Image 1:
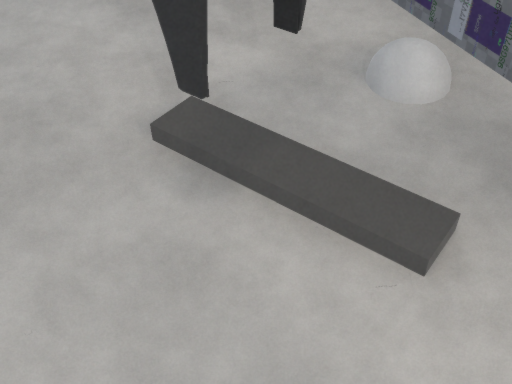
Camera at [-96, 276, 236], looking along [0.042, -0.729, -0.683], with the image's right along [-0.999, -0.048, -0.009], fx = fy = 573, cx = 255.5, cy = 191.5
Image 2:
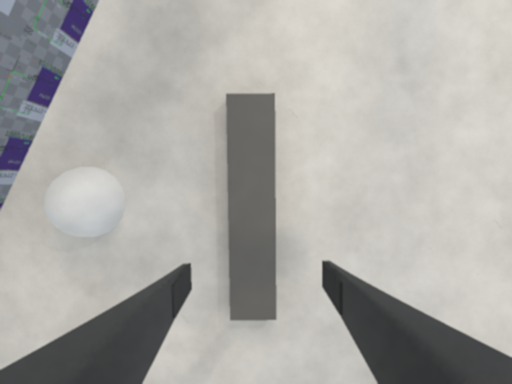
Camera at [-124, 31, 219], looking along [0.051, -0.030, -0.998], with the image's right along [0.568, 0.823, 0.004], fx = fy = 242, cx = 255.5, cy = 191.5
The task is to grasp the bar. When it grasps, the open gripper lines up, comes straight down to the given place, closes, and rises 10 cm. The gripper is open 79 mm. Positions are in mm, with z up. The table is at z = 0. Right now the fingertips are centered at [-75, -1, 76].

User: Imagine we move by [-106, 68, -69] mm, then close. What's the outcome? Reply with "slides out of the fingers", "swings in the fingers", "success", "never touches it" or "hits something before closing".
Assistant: success

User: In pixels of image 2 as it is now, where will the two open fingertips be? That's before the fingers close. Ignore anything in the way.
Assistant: [205, 99] and [297, 98]

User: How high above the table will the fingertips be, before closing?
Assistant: 7 mm

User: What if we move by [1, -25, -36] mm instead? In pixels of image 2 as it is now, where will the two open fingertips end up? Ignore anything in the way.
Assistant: [177, 275] and [281, 273]

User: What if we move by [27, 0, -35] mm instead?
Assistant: [224, 286] and [329, 284]

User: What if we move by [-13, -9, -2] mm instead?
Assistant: [168, 266] and [296, 264]

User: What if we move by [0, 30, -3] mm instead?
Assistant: [232, 247] and [361, 244]
